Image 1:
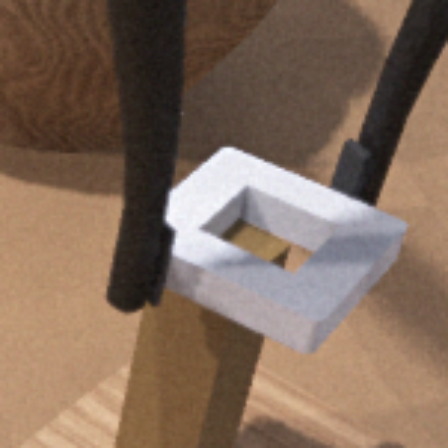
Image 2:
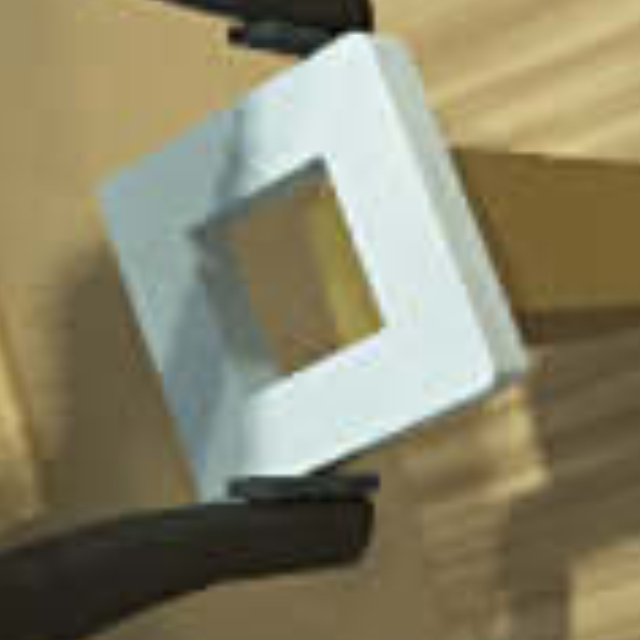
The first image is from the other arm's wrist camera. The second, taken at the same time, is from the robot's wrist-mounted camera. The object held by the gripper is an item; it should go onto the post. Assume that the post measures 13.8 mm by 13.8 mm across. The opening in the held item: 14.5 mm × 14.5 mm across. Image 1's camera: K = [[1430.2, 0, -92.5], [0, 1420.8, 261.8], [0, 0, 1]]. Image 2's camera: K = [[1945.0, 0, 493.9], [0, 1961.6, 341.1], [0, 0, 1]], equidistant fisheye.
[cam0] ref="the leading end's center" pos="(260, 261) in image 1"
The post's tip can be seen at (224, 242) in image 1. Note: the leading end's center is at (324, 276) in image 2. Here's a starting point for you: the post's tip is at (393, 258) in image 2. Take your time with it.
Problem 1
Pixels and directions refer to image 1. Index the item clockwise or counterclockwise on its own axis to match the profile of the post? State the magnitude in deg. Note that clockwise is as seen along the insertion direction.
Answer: clockwise, 4.9 degrees
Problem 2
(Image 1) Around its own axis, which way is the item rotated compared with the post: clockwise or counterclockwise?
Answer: counterclockwise
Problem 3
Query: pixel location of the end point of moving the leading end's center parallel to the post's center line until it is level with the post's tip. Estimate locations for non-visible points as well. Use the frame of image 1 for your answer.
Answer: (259, 264)
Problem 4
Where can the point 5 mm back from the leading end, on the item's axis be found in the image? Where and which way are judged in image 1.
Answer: (268, 233)
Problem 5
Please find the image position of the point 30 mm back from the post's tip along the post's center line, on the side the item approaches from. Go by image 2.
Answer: (163, 264)
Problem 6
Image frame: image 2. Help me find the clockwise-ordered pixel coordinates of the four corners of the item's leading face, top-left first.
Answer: (137, 188), (403, 33), (536, 376), (251, 507)
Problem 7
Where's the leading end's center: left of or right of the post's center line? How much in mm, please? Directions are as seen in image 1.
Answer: right, 5 mm
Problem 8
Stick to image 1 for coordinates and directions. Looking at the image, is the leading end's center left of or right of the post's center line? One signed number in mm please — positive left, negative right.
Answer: -5
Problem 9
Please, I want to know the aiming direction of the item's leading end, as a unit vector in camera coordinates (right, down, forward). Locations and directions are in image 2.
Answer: [0.47, -0.05, 0.88]
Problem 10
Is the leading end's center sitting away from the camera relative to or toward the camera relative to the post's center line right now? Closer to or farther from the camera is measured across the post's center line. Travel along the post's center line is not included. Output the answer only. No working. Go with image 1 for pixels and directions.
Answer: toward
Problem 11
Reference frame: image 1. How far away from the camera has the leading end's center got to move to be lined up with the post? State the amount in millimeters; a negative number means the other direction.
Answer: 3
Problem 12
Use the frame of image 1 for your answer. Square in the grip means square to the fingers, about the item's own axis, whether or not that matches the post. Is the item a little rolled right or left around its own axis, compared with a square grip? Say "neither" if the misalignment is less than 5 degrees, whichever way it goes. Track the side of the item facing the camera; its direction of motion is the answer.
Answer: right
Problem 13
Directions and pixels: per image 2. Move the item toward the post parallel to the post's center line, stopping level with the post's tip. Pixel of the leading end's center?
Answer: (328, 276)
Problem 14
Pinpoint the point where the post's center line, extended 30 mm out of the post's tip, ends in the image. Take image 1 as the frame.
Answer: (268, 60)
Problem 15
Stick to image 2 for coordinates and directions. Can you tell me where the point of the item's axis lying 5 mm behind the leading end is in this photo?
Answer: (289, 277)
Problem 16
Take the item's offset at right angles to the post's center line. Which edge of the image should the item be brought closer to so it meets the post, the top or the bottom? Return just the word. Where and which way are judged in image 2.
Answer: top
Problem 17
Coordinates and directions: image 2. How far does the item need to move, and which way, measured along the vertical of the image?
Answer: 1 mm toward the top
